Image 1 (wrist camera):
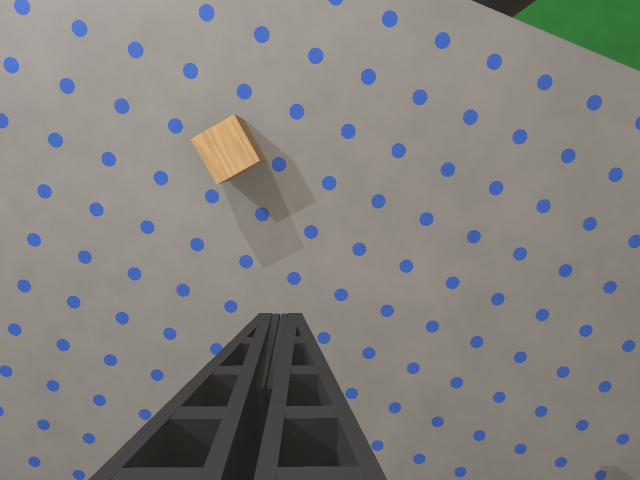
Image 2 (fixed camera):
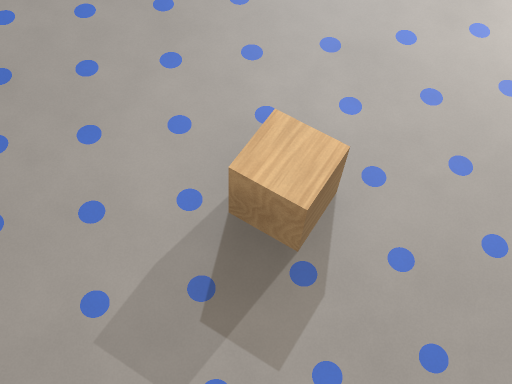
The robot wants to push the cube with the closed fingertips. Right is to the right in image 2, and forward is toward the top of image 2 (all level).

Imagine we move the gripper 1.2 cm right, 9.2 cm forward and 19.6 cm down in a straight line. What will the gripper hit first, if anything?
The cube
